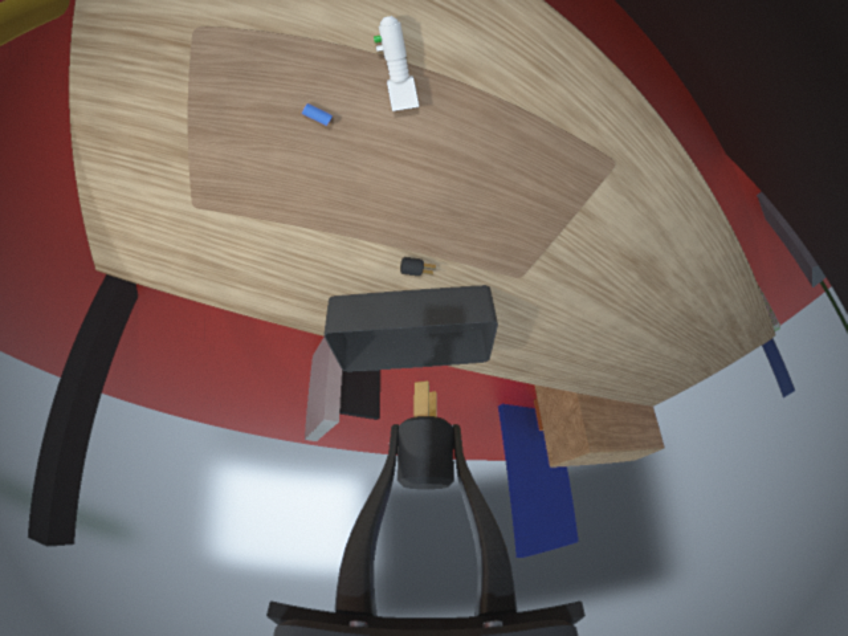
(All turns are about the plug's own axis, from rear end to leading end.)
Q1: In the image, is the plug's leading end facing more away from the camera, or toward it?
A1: Away
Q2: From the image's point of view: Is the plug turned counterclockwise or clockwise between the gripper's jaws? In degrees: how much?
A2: Counterclockwise, 17°
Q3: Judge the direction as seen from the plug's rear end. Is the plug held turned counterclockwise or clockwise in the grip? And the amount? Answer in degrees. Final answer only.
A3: Counterclockwise, 17°
